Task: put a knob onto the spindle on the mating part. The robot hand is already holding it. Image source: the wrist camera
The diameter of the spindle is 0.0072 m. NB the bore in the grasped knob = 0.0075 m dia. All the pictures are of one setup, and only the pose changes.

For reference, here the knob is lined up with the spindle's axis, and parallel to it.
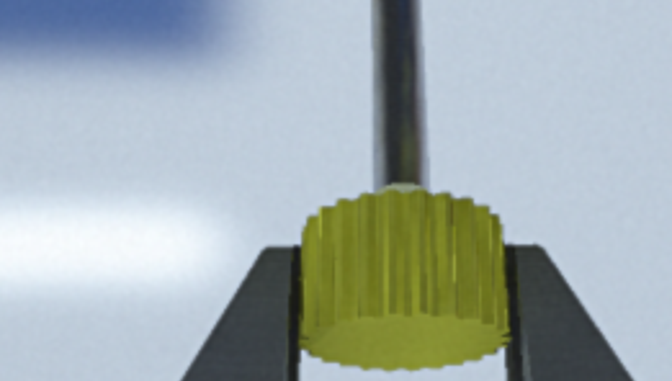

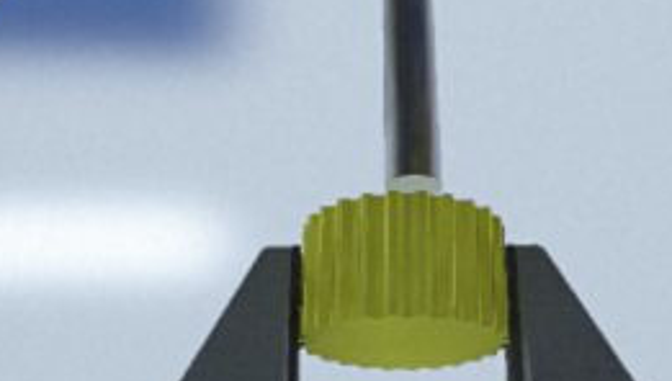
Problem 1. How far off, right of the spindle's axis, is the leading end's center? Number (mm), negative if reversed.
-1

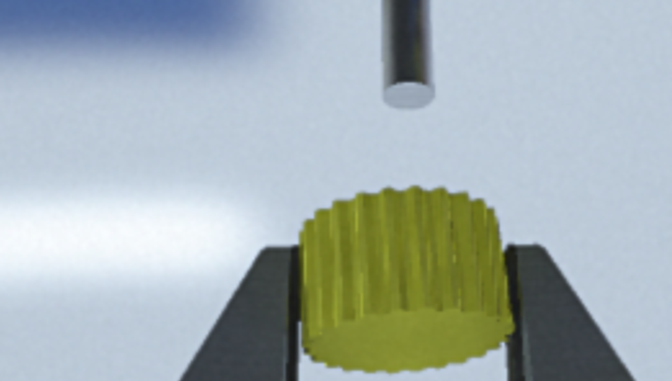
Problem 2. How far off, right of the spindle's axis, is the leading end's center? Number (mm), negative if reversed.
-1

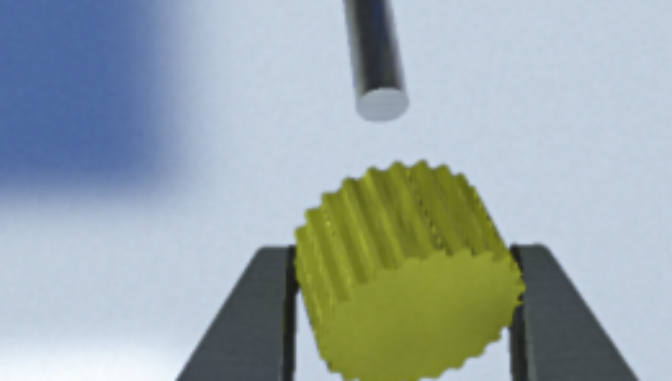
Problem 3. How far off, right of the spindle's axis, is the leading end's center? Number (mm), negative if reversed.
-2

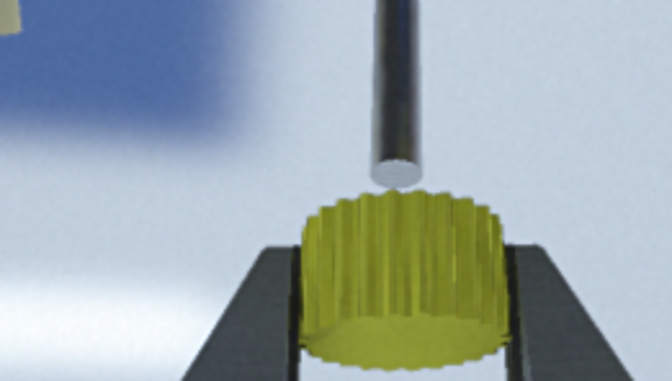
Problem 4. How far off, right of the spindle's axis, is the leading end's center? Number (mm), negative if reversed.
+1

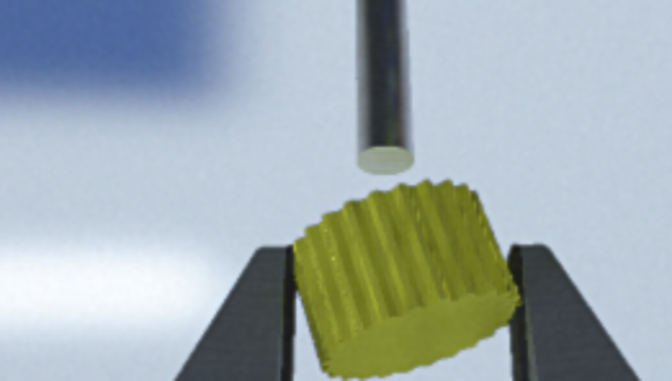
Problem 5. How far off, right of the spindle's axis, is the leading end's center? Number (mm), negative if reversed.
0

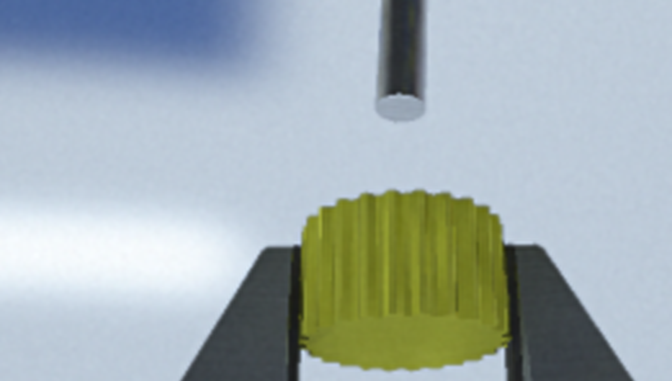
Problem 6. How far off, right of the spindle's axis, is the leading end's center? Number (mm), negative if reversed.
+1

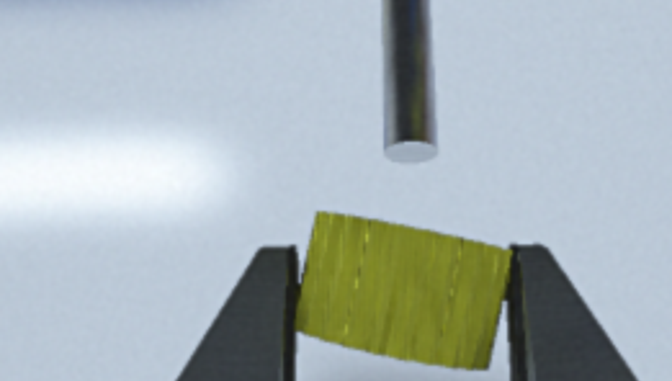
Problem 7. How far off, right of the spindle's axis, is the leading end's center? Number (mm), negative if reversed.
0
